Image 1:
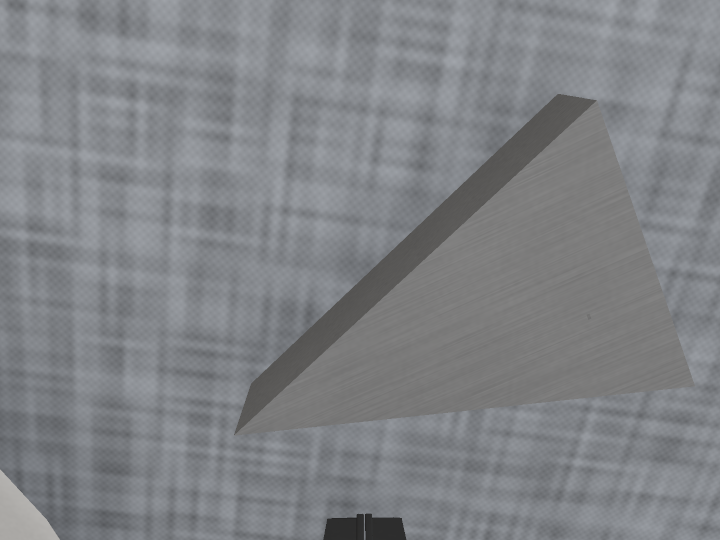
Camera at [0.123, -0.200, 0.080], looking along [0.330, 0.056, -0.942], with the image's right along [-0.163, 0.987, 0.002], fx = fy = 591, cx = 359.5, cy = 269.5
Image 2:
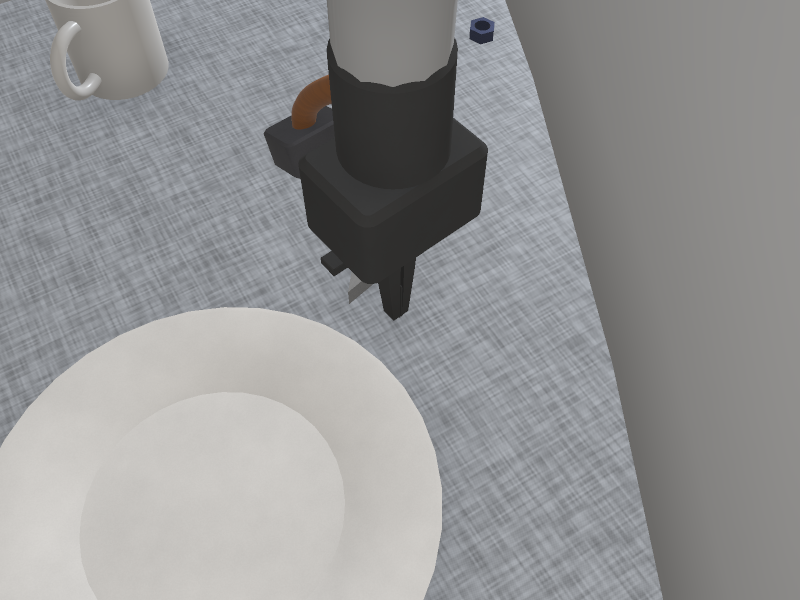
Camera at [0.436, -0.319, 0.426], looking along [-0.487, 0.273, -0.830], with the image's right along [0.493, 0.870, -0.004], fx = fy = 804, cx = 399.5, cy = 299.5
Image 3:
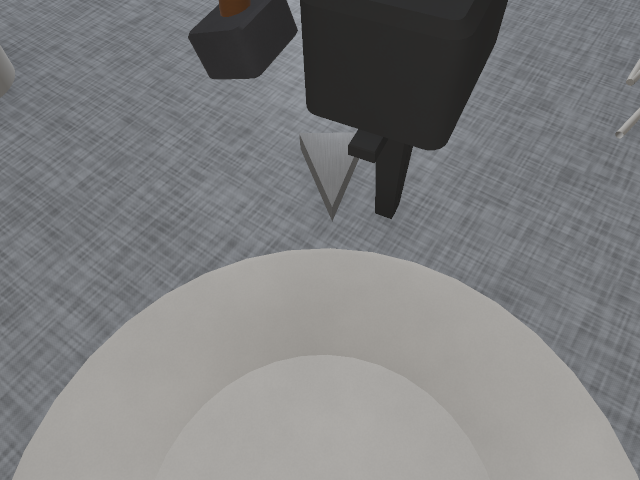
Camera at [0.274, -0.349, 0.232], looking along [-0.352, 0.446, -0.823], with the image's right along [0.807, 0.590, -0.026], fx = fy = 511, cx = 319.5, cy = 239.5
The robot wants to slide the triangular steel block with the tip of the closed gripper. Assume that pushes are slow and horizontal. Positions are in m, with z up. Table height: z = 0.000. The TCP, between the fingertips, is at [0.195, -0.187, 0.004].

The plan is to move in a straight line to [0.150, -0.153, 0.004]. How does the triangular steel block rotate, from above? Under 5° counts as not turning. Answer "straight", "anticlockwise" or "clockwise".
anticlockwise

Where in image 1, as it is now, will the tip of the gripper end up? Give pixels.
[658, 319]

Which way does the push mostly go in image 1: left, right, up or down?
right

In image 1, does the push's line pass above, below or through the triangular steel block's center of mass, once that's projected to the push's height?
Below it
